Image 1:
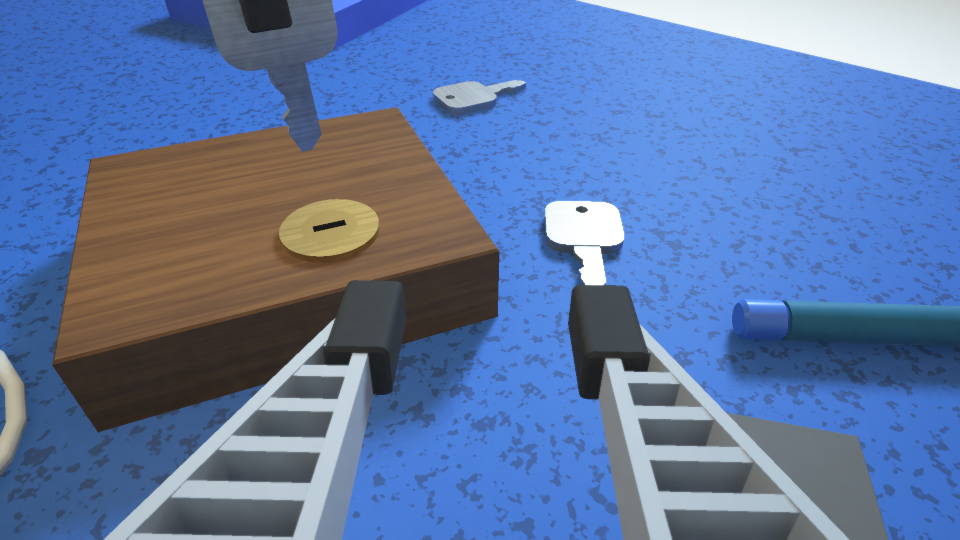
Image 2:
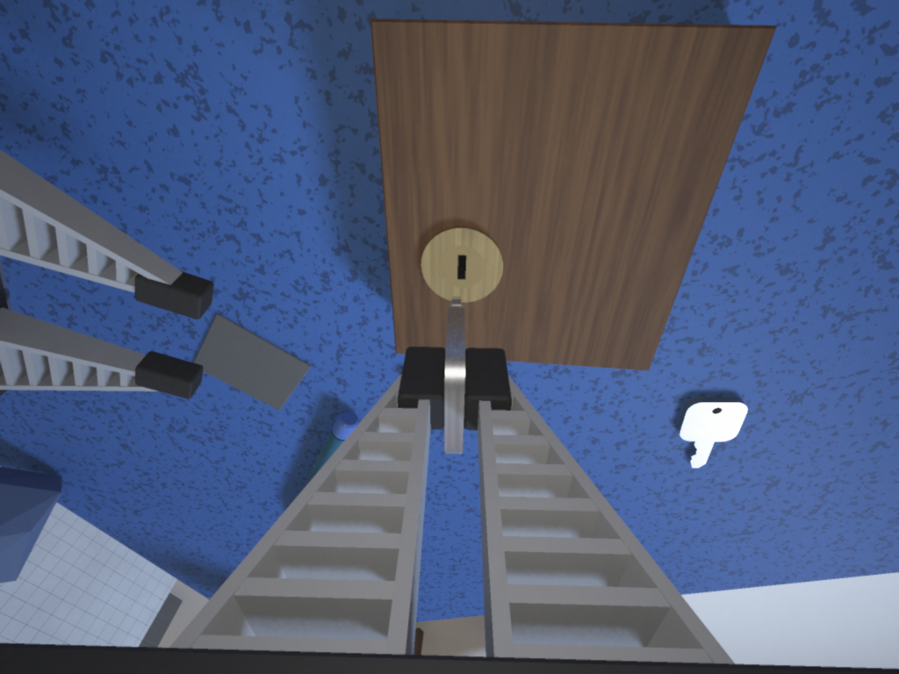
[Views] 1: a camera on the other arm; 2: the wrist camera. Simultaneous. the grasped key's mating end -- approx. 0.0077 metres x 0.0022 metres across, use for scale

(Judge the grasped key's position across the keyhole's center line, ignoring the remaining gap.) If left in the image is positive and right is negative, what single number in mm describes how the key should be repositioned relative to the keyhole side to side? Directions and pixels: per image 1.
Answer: -1.7 mm

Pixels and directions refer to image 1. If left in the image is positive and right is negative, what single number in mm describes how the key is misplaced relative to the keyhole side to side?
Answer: +1.7 mm

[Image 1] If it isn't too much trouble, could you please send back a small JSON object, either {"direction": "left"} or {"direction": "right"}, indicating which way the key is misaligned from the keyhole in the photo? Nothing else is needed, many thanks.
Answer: {"direction": "left"}

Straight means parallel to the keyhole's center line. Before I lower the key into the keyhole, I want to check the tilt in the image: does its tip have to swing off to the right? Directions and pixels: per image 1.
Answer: No

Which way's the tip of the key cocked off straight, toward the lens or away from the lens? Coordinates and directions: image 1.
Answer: Toward
